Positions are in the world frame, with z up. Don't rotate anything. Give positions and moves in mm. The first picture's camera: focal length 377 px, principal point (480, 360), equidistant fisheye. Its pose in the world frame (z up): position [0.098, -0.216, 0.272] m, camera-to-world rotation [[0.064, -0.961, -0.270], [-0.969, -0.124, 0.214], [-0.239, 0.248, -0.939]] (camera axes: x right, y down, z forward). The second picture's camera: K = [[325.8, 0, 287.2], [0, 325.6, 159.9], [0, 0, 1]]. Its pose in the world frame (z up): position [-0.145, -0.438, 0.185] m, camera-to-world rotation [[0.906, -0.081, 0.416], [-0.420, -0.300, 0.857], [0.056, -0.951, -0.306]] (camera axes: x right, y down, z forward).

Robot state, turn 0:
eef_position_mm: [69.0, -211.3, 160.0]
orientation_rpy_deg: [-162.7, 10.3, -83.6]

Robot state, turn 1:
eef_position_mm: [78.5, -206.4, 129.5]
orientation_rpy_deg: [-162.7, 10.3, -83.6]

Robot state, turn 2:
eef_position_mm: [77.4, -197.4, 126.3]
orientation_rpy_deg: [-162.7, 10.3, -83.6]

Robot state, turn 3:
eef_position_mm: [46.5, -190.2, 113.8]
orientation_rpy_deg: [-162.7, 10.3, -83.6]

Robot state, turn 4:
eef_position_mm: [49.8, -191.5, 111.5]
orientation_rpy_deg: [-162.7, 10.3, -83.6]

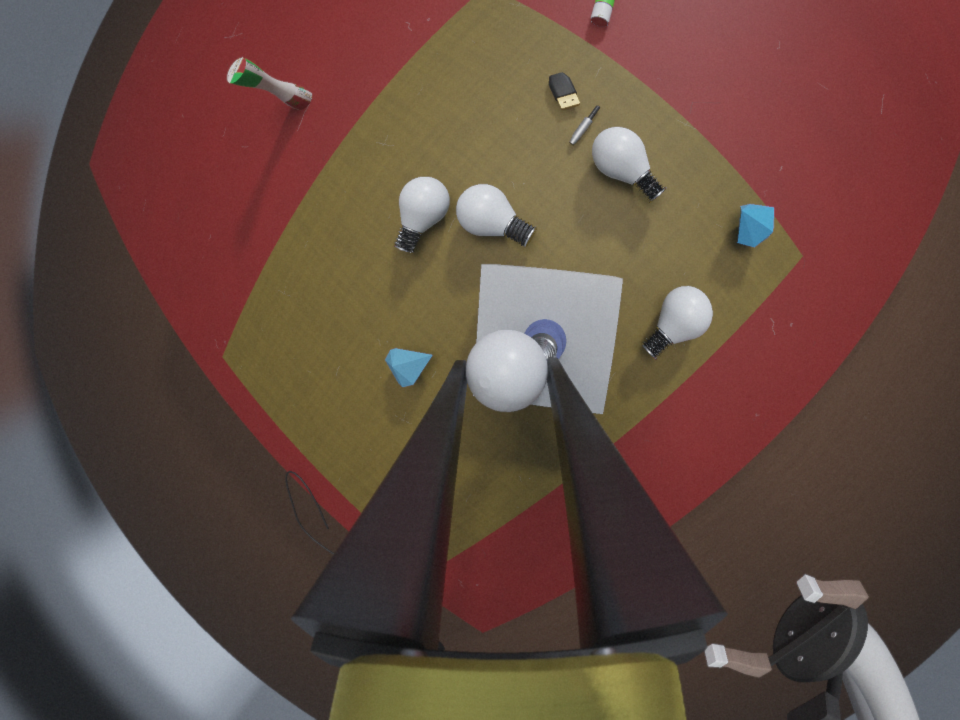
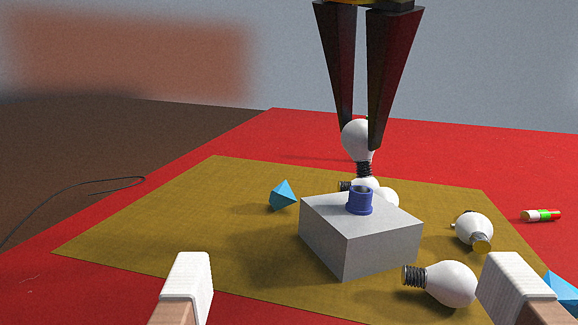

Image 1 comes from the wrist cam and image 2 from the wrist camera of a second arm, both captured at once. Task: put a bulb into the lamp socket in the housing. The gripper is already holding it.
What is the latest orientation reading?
[-162.7, 10.3, -83.6]

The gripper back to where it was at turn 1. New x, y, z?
[78.5, -206.4, 129.5]
